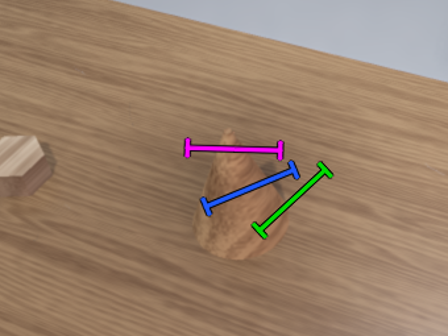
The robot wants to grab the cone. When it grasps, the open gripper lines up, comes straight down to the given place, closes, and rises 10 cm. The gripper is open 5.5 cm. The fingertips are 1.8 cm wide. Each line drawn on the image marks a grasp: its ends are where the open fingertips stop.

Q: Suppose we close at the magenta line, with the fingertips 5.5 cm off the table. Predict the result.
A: It's held firmly, and lifts cleanly.
